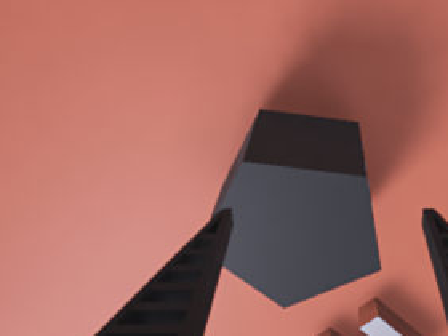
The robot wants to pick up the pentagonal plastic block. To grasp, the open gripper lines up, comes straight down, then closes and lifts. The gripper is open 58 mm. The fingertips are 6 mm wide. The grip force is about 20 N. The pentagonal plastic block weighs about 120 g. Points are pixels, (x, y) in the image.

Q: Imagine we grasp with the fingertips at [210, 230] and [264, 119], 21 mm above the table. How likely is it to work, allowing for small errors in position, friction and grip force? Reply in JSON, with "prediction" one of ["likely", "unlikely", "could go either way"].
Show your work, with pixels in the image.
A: Way in: clear.
The fingers overlap it by 19 mm from their tips.
Width at the pads: 46 mm
Once gripped, the pads press on it about 20° from head-on.
Weight: about 120 g
Center of mass: [298, 201], 29 mm horizontally from the middle of where it's gripped
The pads can hold that.
Answer: {"prediction": "likely"}
